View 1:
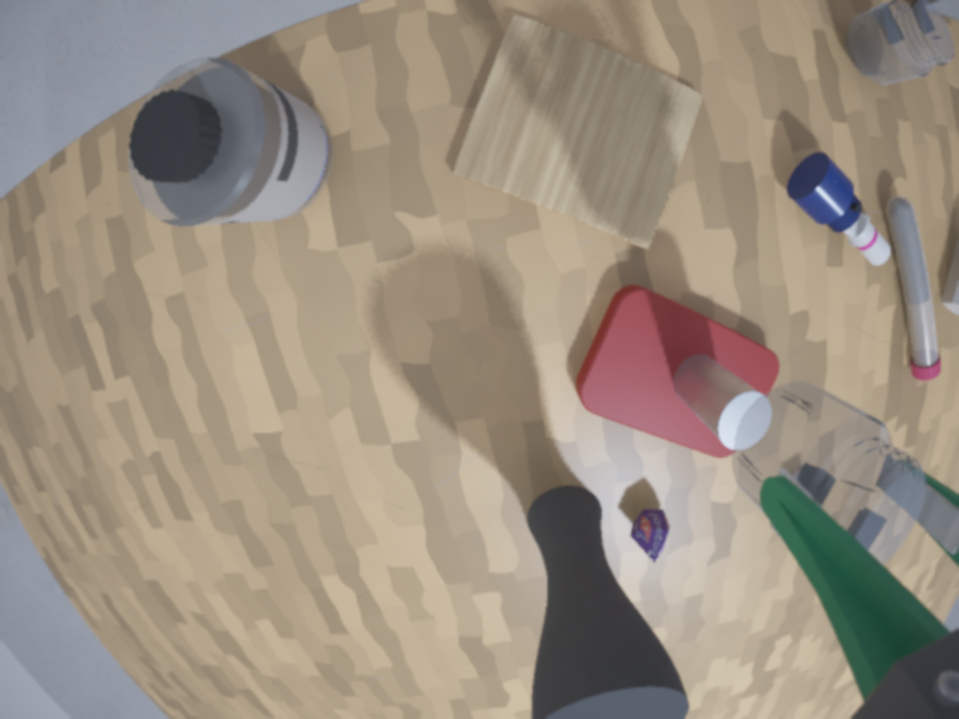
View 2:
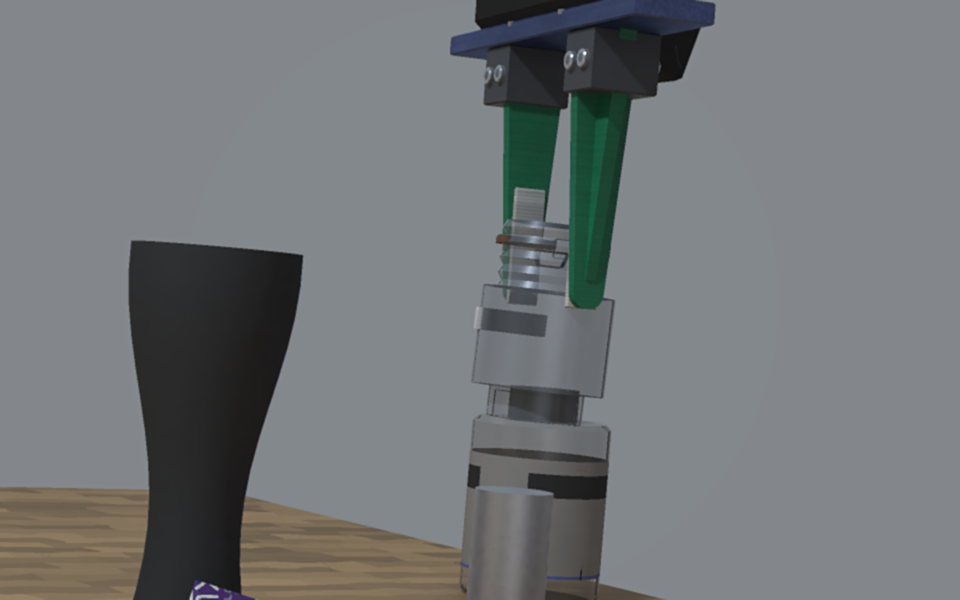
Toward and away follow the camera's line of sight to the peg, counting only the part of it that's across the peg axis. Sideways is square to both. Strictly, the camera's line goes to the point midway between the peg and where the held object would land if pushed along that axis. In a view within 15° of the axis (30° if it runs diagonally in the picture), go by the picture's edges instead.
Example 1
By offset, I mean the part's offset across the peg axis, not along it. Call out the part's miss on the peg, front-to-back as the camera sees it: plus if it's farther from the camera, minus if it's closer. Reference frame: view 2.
+5 mm

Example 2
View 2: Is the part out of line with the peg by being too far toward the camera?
No

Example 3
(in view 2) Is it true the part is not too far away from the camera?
No

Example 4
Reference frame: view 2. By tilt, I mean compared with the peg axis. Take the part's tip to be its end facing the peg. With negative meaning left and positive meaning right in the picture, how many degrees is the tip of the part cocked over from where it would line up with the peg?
-2°

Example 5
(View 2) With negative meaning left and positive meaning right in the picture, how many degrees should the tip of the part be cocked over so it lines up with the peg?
2°

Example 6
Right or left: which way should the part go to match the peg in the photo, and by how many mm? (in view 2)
Left, 4 mm

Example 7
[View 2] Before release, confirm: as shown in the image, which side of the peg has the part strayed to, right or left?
Right

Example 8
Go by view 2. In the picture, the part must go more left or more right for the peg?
More left
